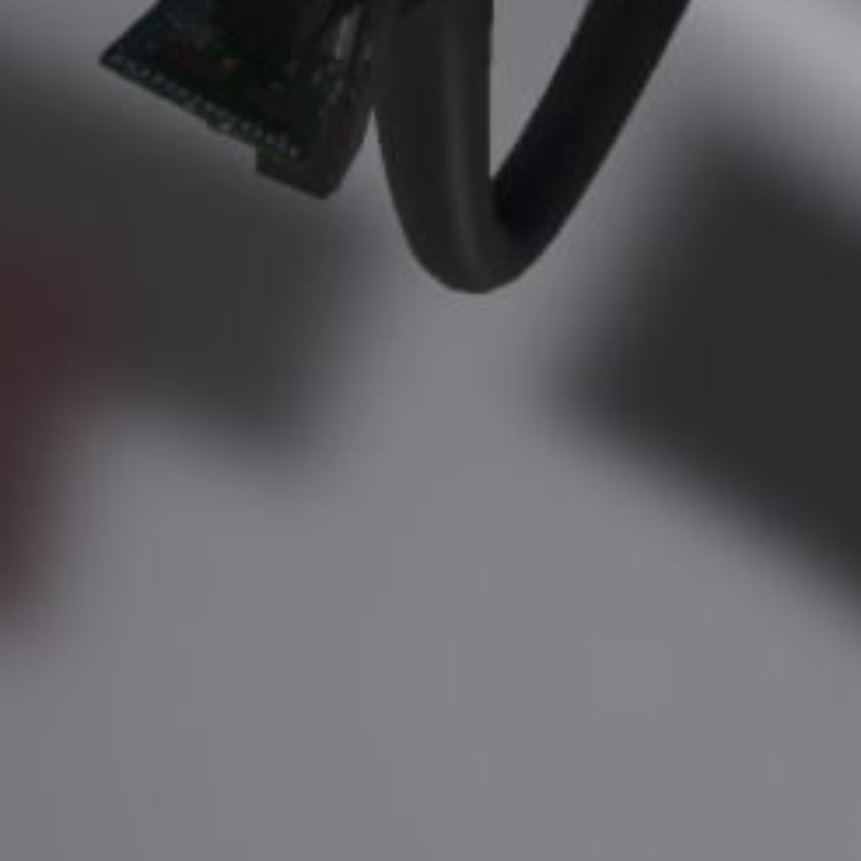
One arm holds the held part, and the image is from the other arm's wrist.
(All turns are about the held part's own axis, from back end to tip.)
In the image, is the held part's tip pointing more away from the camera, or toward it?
toward
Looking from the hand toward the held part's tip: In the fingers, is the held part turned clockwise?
no
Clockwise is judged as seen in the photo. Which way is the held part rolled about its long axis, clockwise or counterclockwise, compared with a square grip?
clockwise
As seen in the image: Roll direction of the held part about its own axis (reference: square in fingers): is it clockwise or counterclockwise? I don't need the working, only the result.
clockwise
